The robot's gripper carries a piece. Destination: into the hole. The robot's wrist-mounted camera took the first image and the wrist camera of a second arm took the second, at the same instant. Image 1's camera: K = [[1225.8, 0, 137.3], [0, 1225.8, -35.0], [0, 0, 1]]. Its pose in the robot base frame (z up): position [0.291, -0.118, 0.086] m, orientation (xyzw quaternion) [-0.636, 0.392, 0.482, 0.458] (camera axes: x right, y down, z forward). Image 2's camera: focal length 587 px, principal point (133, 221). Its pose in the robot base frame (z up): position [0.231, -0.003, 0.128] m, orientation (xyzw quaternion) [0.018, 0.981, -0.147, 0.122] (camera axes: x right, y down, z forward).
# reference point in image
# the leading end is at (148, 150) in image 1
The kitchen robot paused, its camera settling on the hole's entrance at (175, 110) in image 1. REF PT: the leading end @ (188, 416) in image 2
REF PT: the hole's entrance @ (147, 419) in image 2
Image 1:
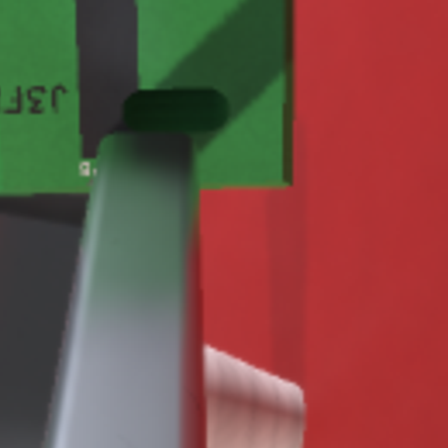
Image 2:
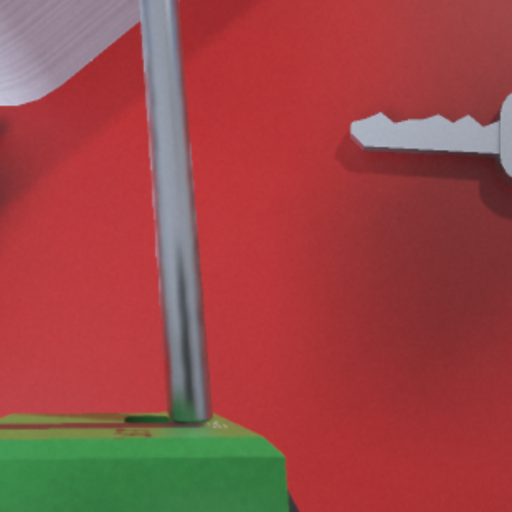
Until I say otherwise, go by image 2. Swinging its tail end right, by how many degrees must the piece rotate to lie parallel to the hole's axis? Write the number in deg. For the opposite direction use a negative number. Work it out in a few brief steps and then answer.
Leading end at (188, 416)
30 mm back along its center line: (168, 136)
If it were straight, that would be at (180, 141)
The difference has a component of 12.3 px left
At about 8.85 px/mm, that's 12.3 / 8.85 = 1.4 mm
Its tail end leans asin(1.4 / 30) = 3° that way, so its leading end points right
So: 3
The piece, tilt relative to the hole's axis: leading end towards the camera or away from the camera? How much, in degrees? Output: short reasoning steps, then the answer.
Leading end at (188, 416)
30 mm back along its center line: (168, 136)
If it were straight, that would be at (180, 141)
The difference has a component of 5.1 px towards the camera
At about 3.4 px/mm, that's 5.1 / 3.4 = 1.5 mm
Its tail end leans asin(1.5 / 30) = 3° that way, so its leading end points away from the camera
So: 3° away
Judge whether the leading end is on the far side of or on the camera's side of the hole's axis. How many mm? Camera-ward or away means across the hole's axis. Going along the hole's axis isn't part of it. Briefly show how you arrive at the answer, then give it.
Image 2: leading end at (188, 416), hole at (147, 419)
Image 1: leading end at (148, 150), hole at (175, 110)
Let g be the gap along the axis, d the offset away from image 2's camera, and s the offset to the right in image 2
s ≈ 4.3 mm
In image 2 it looks 0.2 mm out along the axis: 1.0 g + 0.07 d = 0.2
In image 1 it looks -3.3 mm across the axis (right is positive): 0.99 d - 0.15 s = -3.3
Solving: g = 0.4 mm, d = -2.7 mm
So: 2.7 mm to the camera's side
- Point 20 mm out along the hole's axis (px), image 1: (185, 196)
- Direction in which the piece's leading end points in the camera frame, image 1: [0.04, -0.22, 0.98]
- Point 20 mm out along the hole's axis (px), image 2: (144, 236)
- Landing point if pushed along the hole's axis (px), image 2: (189, 421)
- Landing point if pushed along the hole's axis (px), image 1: (148, 148)
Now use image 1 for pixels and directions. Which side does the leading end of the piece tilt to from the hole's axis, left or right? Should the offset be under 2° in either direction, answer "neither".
Right
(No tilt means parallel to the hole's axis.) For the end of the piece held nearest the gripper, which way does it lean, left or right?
left
